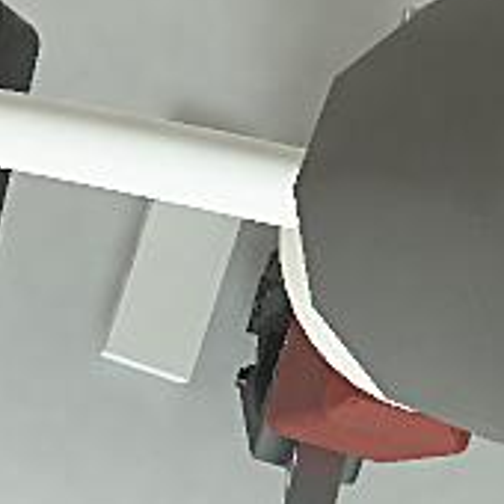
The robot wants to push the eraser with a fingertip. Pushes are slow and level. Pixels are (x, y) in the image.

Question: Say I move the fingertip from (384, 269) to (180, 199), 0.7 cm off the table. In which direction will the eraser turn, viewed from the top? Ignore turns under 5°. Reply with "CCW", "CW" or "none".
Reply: CCW
